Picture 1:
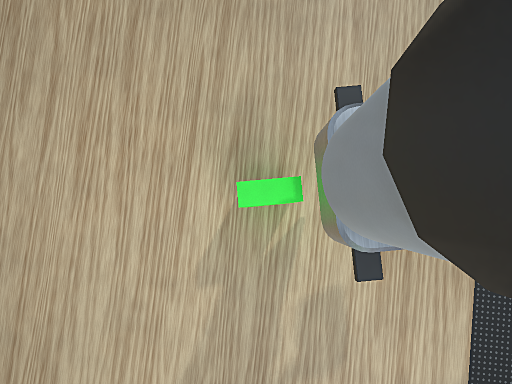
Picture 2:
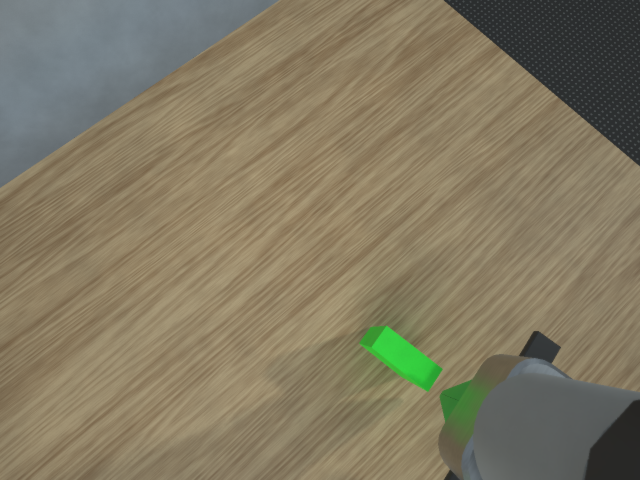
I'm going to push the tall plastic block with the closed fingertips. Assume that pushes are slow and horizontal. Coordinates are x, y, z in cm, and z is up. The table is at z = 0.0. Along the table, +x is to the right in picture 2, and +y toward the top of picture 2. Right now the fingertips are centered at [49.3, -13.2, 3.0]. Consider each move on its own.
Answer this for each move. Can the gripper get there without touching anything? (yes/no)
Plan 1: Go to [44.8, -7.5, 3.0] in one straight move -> no
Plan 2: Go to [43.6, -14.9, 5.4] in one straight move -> yes
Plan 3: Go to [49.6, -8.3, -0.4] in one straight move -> no
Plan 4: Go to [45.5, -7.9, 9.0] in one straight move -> no
